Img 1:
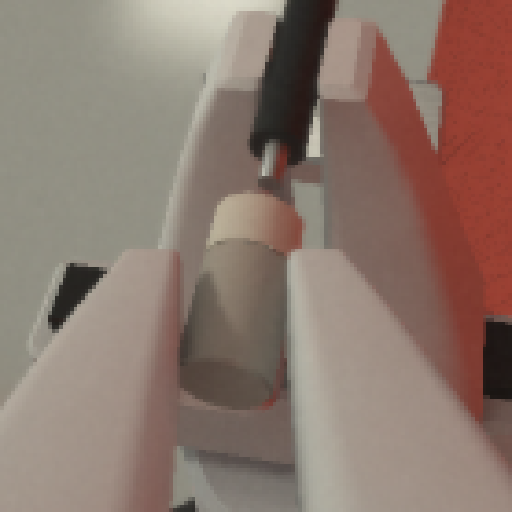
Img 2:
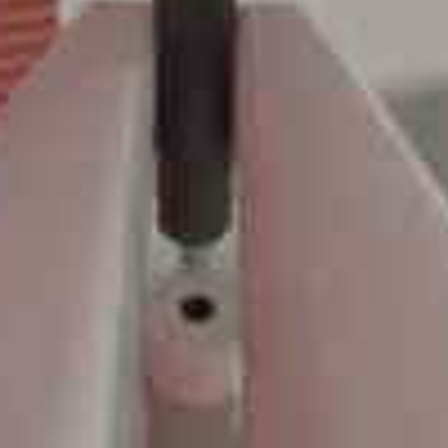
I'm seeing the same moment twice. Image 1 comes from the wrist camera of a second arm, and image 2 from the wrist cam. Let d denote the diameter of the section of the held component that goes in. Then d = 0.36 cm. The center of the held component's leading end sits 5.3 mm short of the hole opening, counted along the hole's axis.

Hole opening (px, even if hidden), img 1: (259, 220)
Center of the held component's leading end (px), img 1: (269, 183)
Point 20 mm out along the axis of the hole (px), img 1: (284, 111)
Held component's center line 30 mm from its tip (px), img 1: (303, 35)
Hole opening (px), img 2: (197, 309)
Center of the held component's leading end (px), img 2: (194, 262)
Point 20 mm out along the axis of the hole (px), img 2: (199, 165)
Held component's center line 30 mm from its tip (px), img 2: (194, 35)
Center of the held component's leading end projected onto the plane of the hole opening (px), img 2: (194, 299)
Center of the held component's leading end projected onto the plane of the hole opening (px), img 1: (262, 214)
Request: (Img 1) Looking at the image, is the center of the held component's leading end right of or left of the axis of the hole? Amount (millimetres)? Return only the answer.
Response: 0 mm
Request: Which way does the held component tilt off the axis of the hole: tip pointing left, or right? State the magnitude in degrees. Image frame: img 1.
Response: Left, 0.4 degrees
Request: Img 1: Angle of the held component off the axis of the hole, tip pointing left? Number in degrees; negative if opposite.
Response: 0.4
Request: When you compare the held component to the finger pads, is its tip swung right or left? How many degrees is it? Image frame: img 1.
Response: Left, 0.5 degrees
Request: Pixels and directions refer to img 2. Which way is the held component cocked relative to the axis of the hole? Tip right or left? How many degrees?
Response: Right, 0.4 degrees
